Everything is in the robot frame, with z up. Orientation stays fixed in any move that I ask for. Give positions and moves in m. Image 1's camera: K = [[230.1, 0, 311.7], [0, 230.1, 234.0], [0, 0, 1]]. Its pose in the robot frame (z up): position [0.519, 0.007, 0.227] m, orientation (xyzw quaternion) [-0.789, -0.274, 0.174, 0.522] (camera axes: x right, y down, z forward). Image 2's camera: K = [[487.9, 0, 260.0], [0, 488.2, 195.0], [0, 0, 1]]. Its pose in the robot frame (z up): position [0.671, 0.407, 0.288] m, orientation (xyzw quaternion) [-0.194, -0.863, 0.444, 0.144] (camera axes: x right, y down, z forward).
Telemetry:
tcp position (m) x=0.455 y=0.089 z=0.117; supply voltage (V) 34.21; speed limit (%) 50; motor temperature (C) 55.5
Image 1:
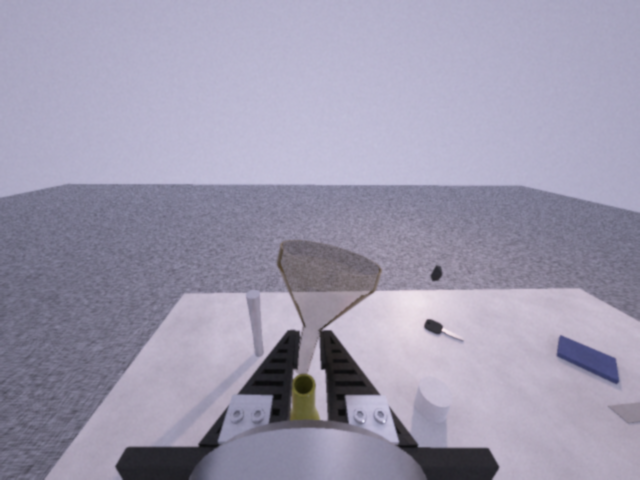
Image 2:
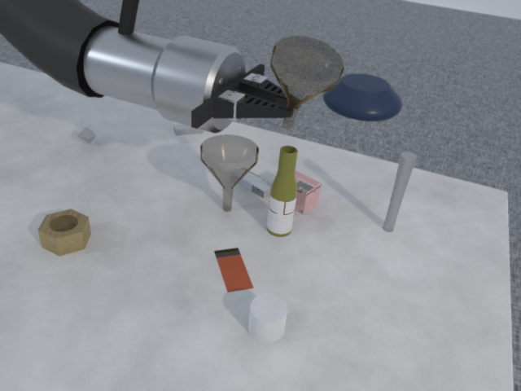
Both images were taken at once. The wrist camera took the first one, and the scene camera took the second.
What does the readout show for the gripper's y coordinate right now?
0.089
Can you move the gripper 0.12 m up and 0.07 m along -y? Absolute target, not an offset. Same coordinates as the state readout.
x=0.455 y=0.019 z=0.237
